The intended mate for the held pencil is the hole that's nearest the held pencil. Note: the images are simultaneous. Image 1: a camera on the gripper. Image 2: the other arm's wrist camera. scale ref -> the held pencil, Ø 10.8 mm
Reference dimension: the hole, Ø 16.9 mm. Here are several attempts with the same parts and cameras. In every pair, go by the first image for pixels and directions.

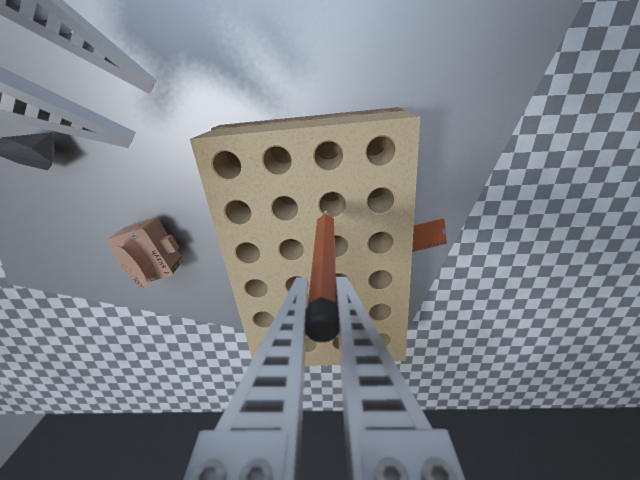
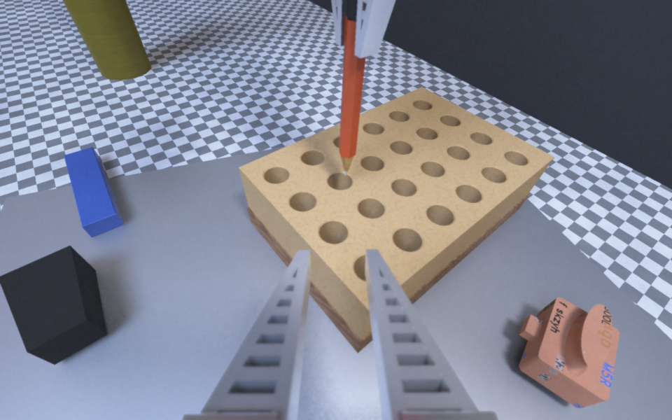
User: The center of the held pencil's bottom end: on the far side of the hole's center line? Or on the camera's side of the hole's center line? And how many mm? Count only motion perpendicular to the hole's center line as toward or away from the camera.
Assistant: Far side, 0.9 mm
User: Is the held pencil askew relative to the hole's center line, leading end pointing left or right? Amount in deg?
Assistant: Right, 1°
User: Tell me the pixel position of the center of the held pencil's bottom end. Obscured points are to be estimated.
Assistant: (326, 211)
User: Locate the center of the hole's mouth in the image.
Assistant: (332, 205)

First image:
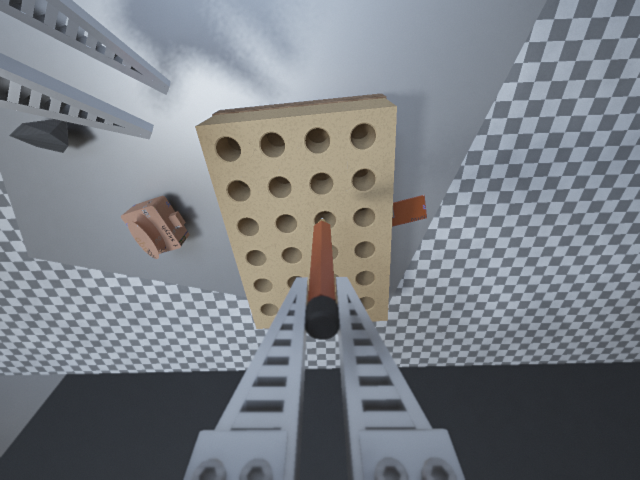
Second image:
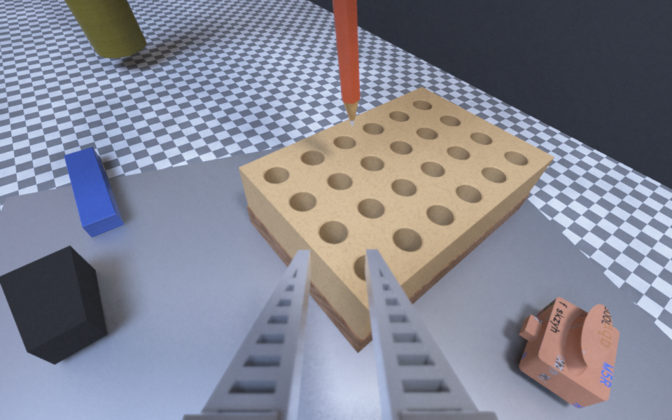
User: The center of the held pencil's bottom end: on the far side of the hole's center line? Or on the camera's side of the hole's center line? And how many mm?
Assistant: Far side, 6.6 mm
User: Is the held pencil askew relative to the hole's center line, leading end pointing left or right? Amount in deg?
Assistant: 0°
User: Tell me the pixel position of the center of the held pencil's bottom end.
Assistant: (322, 219)
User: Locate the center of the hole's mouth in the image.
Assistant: (321, 184)

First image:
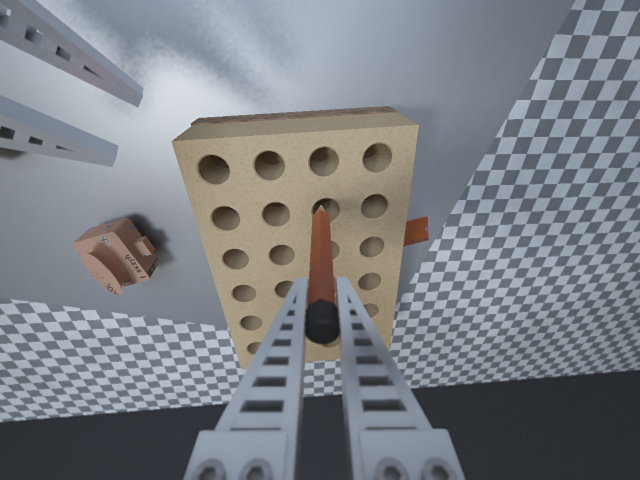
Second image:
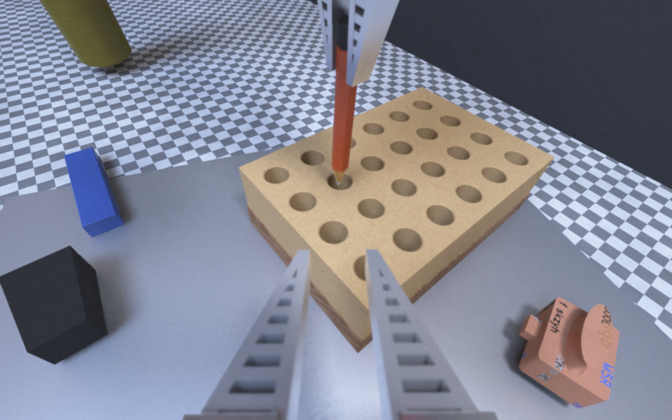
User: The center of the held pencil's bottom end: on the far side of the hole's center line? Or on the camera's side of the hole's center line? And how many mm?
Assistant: Camera's side, 4.4 mm
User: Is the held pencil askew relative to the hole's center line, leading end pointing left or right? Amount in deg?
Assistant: Right, 4°
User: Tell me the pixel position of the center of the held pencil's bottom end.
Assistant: (321, 206)
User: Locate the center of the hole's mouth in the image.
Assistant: (326, 211)

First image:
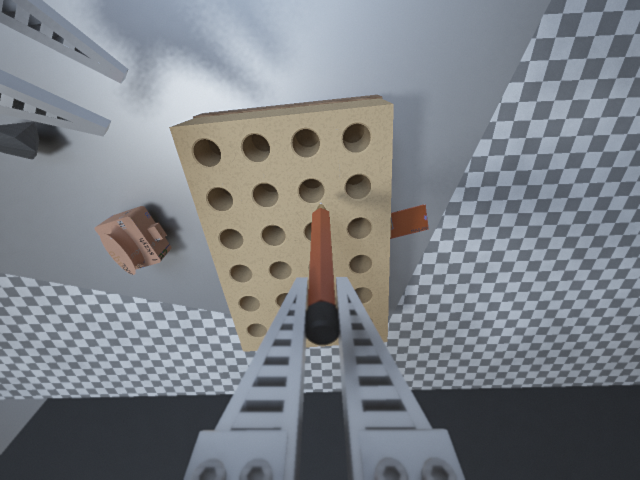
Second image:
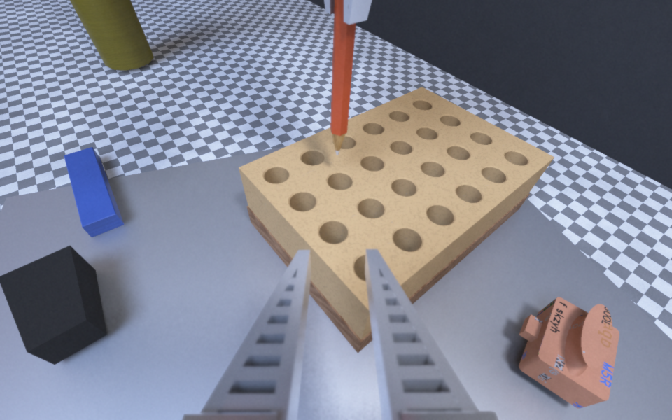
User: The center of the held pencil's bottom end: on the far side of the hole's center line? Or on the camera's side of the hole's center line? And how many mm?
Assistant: Far side, 0.8 mm
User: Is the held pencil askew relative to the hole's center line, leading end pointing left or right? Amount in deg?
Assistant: 0°
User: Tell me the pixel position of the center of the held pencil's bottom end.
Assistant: (321, 203)
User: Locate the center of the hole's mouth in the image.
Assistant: (311, 191)
